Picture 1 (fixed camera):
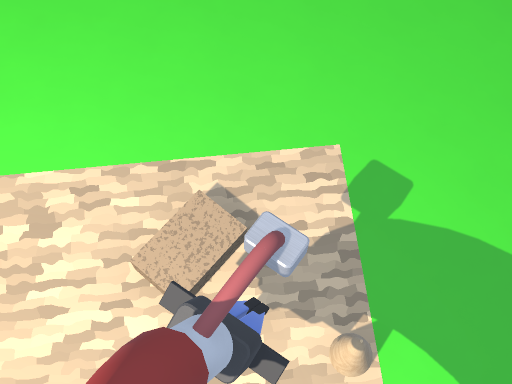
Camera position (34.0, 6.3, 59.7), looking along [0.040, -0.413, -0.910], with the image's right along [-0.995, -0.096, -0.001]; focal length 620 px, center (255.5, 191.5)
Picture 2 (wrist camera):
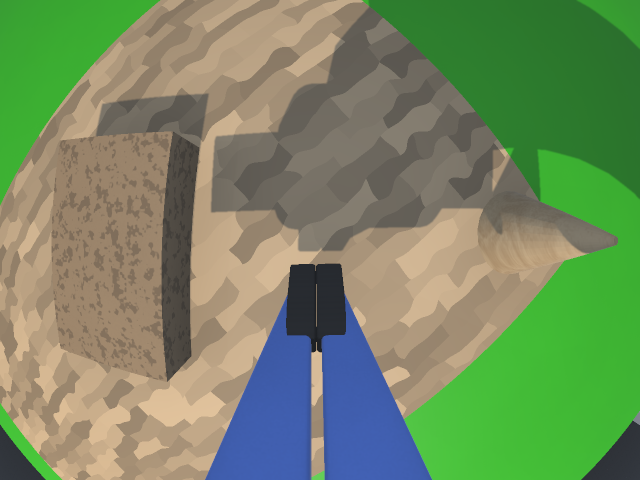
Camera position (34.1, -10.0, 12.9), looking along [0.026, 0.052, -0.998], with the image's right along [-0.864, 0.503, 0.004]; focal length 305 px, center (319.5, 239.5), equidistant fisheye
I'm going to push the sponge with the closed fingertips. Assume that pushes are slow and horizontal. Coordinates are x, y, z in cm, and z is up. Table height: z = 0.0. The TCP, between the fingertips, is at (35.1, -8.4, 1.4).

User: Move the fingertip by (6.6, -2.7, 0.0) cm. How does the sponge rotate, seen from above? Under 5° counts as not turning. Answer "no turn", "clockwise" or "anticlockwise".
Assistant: clockwise

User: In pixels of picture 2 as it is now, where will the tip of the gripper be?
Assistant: (151, 291)

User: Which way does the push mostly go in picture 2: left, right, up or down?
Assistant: left

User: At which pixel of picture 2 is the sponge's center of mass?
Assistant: (117, 252)

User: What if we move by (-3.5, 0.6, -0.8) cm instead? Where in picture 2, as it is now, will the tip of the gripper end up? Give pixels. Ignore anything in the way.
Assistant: (396, 238)
